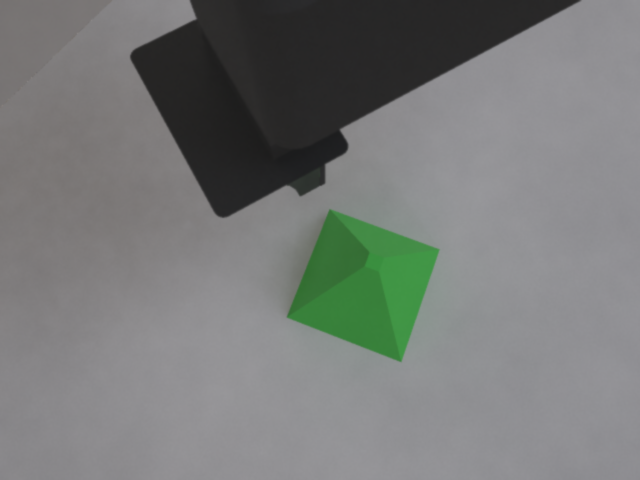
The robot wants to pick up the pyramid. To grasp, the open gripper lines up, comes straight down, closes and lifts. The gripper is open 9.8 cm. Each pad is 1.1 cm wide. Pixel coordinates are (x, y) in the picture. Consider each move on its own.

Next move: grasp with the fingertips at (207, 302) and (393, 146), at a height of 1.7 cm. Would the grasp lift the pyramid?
No

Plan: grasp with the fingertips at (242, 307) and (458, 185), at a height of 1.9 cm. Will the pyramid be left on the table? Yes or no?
Yes
